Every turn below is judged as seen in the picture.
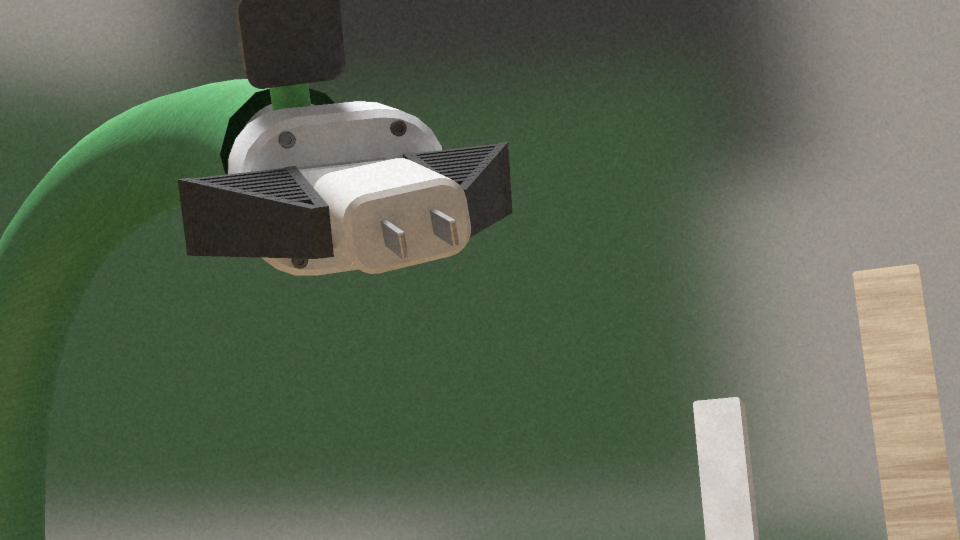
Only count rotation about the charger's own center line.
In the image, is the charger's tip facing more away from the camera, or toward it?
Toward
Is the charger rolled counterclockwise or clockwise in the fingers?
Counterclockwise
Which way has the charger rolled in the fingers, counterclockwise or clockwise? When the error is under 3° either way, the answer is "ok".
Counterclockwise
